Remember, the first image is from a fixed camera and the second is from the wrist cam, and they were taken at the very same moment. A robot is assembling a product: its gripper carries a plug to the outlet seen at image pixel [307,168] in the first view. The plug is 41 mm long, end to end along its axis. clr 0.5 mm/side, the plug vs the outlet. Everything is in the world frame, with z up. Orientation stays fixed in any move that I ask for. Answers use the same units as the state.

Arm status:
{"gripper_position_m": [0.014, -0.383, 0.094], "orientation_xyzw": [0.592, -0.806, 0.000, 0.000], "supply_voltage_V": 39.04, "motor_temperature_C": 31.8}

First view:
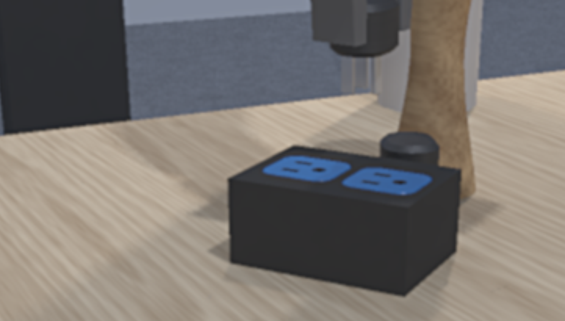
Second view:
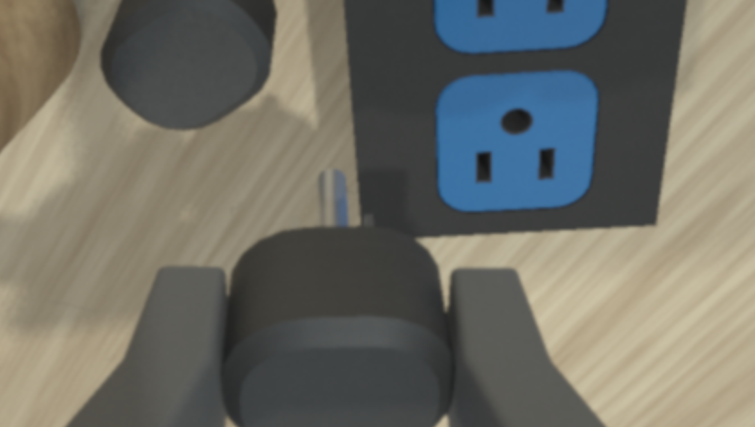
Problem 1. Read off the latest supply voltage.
39.04 V
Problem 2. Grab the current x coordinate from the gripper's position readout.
0.014 m
